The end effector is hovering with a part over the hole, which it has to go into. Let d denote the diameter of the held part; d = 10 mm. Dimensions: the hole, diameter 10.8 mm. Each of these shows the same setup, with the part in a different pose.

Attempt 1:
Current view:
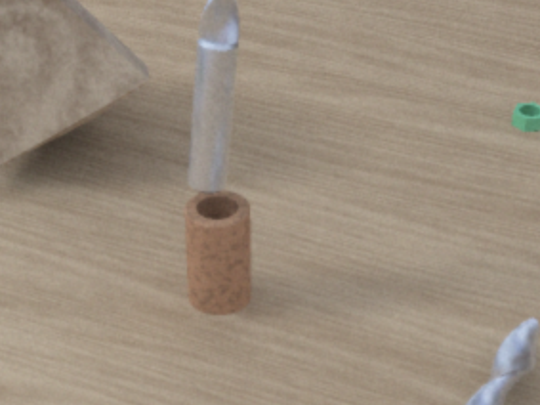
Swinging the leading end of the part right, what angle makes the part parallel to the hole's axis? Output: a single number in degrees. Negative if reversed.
+5.8
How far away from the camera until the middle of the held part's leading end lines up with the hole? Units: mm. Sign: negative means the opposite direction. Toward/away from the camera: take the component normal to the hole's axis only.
-3
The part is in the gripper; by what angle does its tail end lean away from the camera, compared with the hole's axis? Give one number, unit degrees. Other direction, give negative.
+7.7
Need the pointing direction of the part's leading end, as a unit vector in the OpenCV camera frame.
[-0.09, 0.87, 0.49]

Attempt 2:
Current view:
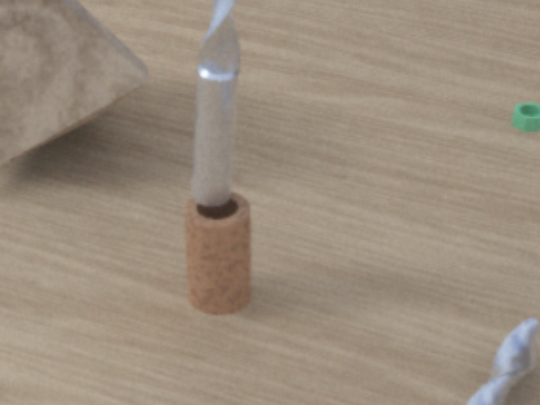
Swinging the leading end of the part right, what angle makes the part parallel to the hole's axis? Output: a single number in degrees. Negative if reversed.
+4.3
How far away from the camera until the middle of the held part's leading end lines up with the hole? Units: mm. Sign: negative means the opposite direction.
-4
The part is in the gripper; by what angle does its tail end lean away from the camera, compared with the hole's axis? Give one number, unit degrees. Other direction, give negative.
-3.2
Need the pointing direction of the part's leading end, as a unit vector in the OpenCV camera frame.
[-0.07, 0.76, 0.64]

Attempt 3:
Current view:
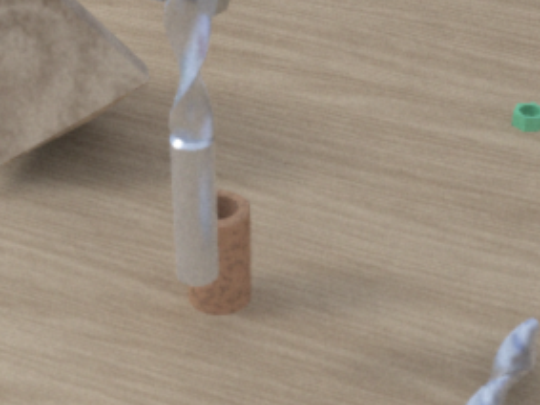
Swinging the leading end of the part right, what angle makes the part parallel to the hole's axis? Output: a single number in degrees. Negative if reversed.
0.0
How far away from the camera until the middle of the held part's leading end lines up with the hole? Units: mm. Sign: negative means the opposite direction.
+30
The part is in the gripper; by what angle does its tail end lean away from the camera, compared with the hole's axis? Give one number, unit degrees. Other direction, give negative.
0.0
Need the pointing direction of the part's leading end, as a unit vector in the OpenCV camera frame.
[0.00, 0.80, 0.60]

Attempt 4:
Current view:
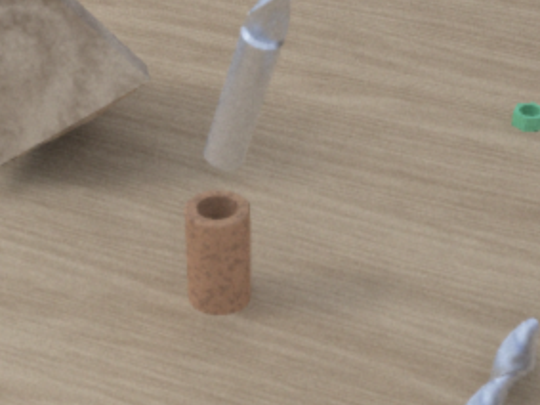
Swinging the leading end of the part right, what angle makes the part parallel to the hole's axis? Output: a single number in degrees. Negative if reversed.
+14.4
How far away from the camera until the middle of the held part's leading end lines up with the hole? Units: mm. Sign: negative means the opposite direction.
+8
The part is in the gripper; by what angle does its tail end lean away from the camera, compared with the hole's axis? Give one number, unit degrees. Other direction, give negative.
-11.1
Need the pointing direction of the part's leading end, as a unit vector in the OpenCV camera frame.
[-0.25, 0.65, 0.72]

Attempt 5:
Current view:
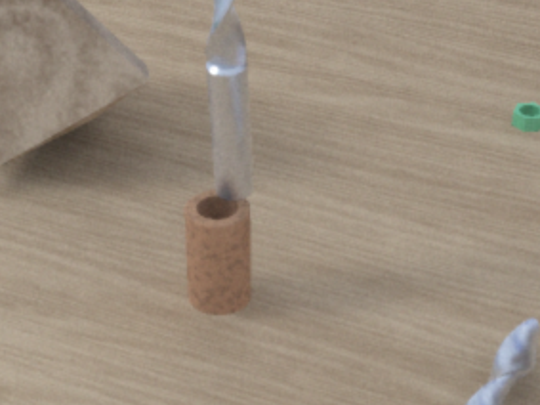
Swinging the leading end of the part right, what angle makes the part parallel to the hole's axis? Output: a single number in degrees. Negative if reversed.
-2.0
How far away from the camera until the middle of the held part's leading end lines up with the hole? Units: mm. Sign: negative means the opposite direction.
-6
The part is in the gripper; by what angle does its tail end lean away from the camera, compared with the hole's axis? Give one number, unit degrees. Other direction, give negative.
-3.3
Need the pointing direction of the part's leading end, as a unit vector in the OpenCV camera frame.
[0.04, 0.76, 0.65]

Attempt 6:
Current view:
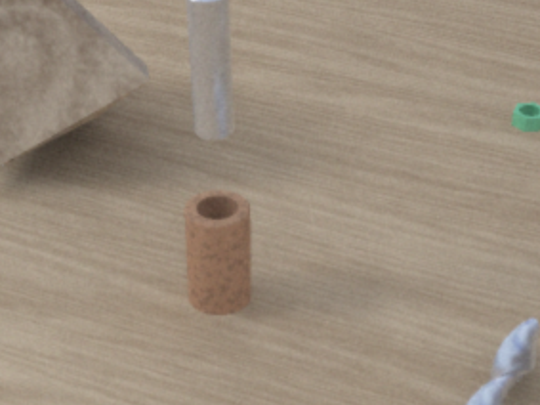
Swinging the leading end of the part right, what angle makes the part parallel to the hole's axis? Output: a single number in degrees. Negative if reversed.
-1.0
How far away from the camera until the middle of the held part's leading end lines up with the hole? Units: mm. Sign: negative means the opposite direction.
-4
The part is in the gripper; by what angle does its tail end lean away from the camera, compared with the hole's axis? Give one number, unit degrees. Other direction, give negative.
-1.5
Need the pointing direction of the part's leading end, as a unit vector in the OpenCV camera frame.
[0.02, 0.78, 0.62]

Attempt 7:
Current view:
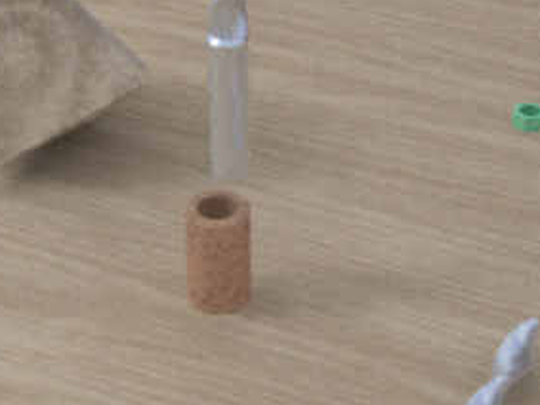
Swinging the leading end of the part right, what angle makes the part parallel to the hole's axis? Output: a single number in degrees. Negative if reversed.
0.0
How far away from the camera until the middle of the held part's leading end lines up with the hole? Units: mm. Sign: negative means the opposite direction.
-5
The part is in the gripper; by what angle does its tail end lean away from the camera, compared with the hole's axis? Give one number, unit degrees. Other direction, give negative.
0.0
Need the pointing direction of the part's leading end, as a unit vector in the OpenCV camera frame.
[0.00, 0.80, 0.60]

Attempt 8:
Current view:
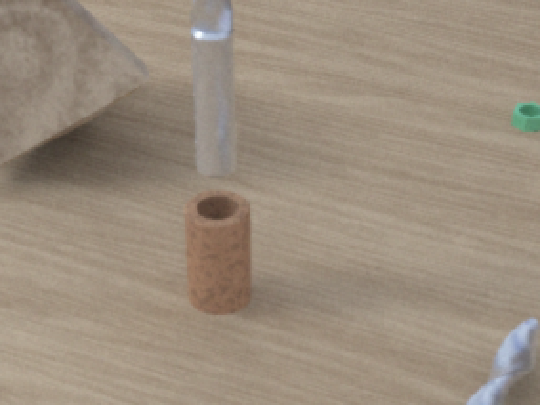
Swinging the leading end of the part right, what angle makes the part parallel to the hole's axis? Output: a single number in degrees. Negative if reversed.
0.0
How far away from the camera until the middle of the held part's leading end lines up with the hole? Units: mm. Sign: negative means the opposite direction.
0
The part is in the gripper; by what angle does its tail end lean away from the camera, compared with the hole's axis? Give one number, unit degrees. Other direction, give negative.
0.0
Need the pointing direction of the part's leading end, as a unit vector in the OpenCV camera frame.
[0.00, 0.80, 0.60]
